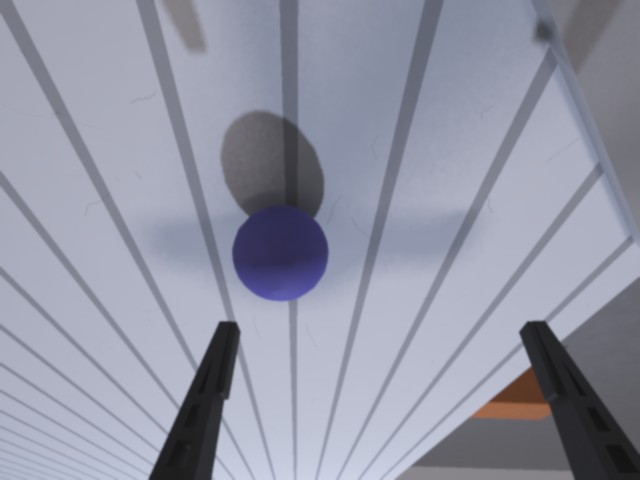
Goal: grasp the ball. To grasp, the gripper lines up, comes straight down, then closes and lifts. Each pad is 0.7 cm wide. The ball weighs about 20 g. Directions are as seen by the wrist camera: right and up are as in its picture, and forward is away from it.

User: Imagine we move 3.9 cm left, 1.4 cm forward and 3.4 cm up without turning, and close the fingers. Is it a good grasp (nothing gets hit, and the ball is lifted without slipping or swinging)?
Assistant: No.

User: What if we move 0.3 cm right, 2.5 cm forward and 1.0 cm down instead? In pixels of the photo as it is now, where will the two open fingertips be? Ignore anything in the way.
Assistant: (260, 336) and (494, 336)

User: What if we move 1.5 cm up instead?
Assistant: (239, 279) and (522, 278)
